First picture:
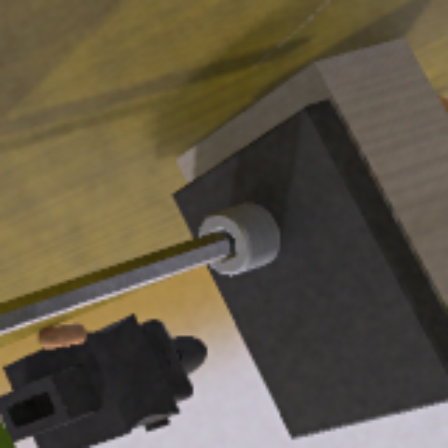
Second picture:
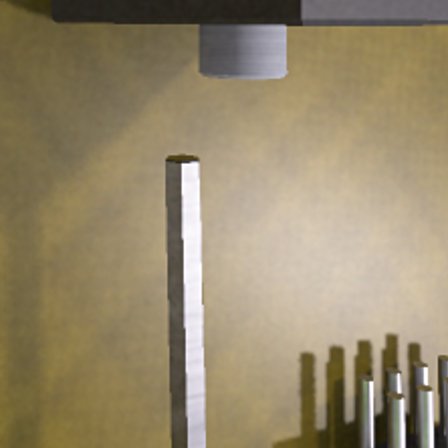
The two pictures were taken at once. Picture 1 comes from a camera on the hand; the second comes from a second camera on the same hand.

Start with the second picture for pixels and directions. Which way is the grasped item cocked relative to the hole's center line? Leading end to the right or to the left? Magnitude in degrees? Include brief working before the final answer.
Leading end at (182, 157)
20 mm back along its center line: (186, 364)
If it were straight, that would be at (183, 365)
The difference has a component of 3.3 px to the right
At about 10.42 px/mm, that's 3.3 / 10.42 = 0.3 mm
Its back end leans asin(0.3 / 20) = 1° that way, so its leading end points to the left
Final answer: 1° left
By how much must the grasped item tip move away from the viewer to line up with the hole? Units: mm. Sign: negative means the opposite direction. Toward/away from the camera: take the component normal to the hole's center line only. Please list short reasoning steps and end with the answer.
The second picture: leading end at (182, 157), hole at (242, 76)
The first picture: leading end at (220, 244), hole at (222, 244)
Let g be the gap along the axis, d the offset away from the second picture's camera, and s the offset to the right in the second picture
s ≈ -6.1 mm
In the second picture it looks 8.1 mm out along the axis: 1.0 g - 0.07 d = 8.1
In the first picture it looks -0.1 mm across the axis (down is positive): -0.74 d + 0.67 s = -0.1
Solving: g = 7.7 mm, d = -5.4 mm
Final answer: 5.4
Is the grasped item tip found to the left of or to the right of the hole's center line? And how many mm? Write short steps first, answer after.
Leading end at (182, 157), hole at (242, 76)
Gap along the axis ≈ 7.7 mm
Pushed straight in, it lands at (181, 79)
Its miss has a component of 60.8 px to the left
Scale that way ≈ 9.95 px/mm
Offset = 60.8 / 9.95 = 6.1 mm
Final answer: 6.1 mm left
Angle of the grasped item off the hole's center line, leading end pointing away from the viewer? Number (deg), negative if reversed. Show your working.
Leading end at (182, 157)
20 mm back along its center line: (186, 364)
If it were straight, that would be at (183, 365)
The difference has a component of 1.1 px away from the viewer
At about 4.78 px/mm, that's 1.1 / 4.78 = 0.2 mm
Its back end leans asin(0.2 / 20) = 1° that way, so its leading end points toward the viewer
Final answer: -1
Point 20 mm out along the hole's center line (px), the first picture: (105, 283)
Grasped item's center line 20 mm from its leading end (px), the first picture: (92, 287)
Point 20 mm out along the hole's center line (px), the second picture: (244, 270)
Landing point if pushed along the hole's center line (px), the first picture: (266, 229)
